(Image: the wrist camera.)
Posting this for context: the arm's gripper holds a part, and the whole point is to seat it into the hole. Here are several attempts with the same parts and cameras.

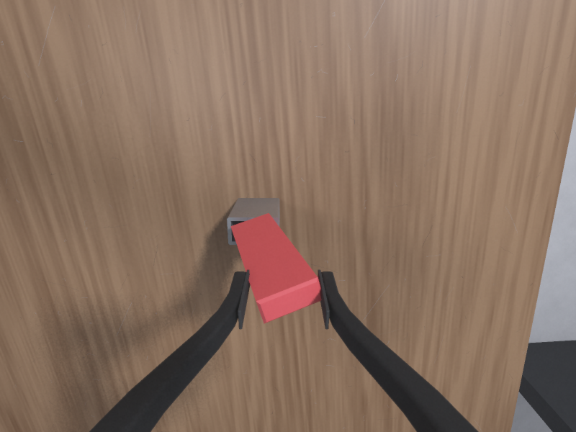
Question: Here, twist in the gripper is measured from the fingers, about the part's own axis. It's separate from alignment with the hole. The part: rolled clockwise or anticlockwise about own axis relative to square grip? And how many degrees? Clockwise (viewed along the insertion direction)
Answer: 16 degrees anticlockwise
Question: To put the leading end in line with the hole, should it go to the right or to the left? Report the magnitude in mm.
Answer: 2 mm right
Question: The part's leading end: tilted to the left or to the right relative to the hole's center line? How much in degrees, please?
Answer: 14 degrees left
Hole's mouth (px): (253, 231)

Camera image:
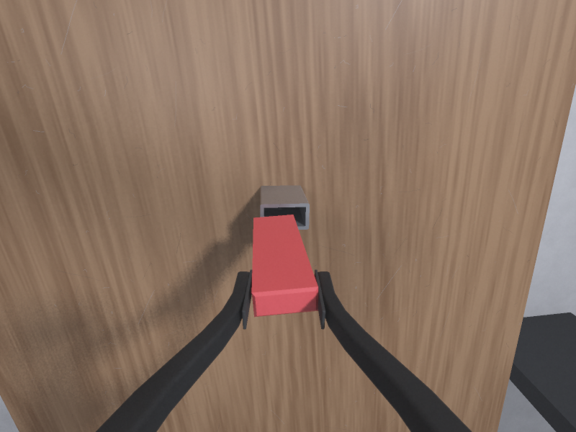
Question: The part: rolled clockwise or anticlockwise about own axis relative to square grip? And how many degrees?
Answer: 3 degrees anticlockwise
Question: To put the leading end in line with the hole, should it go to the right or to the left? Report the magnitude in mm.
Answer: 8 mm right
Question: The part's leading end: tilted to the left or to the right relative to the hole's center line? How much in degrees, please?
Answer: 1 degree left
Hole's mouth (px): (284, 217)

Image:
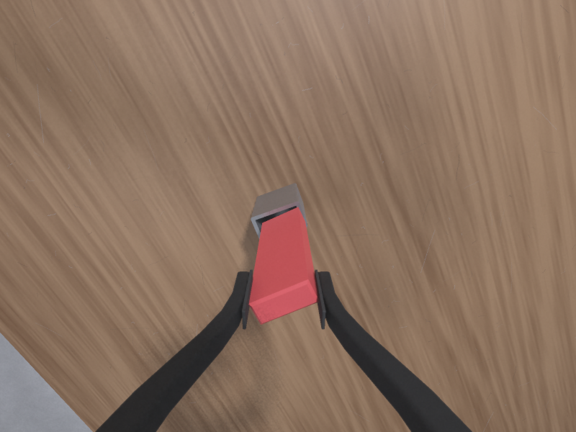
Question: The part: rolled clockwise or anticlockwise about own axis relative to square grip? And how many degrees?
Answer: 25 degrees anticlockwise
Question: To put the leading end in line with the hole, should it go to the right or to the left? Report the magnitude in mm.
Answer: 3 mm left
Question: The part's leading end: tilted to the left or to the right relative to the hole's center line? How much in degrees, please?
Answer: 0 degrees
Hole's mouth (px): (279, 222)
